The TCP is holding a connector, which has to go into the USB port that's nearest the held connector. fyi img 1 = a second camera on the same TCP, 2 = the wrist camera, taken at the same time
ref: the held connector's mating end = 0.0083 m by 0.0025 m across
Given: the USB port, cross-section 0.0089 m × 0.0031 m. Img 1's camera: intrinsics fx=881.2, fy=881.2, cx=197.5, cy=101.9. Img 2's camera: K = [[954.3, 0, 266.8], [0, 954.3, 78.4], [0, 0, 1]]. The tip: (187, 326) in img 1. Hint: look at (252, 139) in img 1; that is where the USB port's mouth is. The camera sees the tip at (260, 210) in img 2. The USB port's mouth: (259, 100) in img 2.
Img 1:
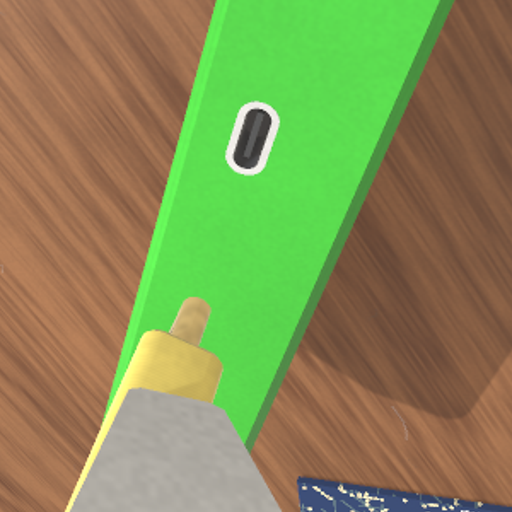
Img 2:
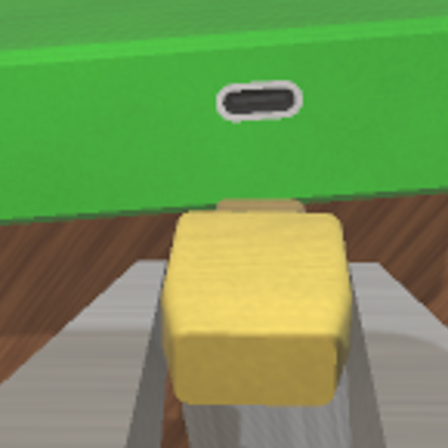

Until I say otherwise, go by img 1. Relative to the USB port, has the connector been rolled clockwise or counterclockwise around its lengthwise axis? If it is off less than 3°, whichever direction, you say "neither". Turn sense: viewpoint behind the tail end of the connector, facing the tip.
clockwise

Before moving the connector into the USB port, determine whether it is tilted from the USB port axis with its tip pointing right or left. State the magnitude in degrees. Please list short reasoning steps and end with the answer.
Tip at (187, 326)
10 mm back along its center line: (152, 418)
If it were straight, that would be at (153, 419)
The difference has a component of 1.0 px left
At about 12.79 px/mm, that's 1.0 / 12.79 = 0.1 mm
Its tail end leans asin(0.1 / 10) = 1° that way, so its tip points right
Answer: right, 1°

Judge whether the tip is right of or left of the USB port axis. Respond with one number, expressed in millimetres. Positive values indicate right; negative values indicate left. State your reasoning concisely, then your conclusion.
Tip at (187, 326), USB port at (252, 139)
Gap along the axis ≈ 30.1 mm
Pushed straight in, it lands at (256, 136)
Its miss has a component of 3.2 px right
Scale that way ≈ 8.67 px/mm
Offset = 3.2 / 8.67 = 0.4 mm
Answer: 0.4
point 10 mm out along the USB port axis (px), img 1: (232, 191)
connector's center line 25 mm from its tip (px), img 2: (255, 369)
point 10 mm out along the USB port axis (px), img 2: (257, 129)
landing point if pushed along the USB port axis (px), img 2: (264, 103)

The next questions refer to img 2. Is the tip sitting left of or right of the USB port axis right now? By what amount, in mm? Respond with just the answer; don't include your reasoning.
right, 0.6 mm

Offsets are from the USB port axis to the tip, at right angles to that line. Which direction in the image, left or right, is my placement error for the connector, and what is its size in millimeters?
Right, 0.6 mm
